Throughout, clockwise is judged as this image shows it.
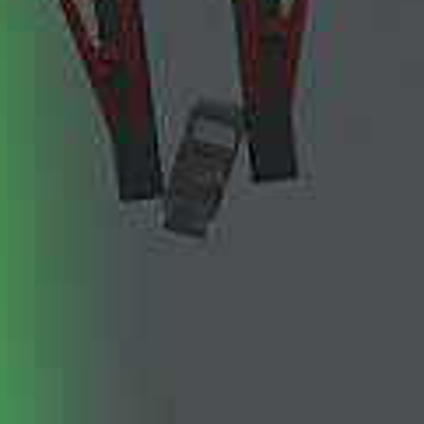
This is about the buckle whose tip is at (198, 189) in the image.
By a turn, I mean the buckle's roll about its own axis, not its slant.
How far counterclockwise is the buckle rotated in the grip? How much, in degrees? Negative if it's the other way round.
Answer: -24
